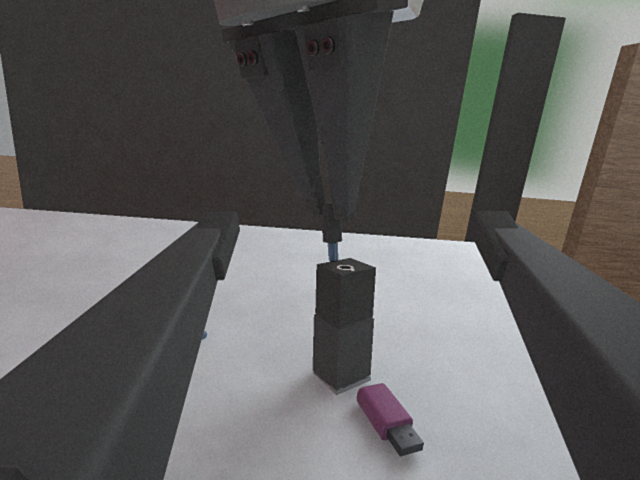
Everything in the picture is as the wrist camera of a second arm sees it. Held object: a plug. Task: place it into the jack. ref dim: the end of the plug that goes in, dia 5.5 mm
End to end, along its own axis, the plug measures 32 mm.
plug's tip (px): (333, 261)
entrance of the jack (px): (345, 267)
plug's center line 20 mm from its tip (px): (331, 224)
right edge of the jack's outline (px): (351, 267)
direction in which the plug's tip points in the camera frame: [0.06, 0.98, 0.17]
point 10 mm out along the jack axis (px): (346, 248)
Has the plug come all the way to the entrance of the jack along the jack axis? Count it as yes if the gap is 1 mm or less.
yes
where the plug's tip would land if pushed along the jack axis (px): (333, 261)
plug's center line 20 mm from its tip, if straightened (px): (334, 225)
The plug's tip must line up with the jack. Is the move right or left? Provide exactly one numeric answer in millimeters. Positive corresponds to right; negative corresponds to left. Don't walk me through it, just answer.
6
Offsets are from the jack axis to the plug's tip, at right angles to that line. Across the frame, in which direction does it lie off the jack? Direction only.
left
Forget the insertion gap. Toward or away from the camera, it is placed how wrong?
Too far away from the camera
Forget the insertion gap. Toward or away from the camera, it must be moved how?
Toward the camera
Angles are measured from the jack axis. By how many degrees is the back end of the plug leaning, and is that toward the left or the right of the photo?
5°, toward the left.
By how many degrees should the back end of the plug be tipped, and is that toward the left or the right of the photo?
5°, toward the right.
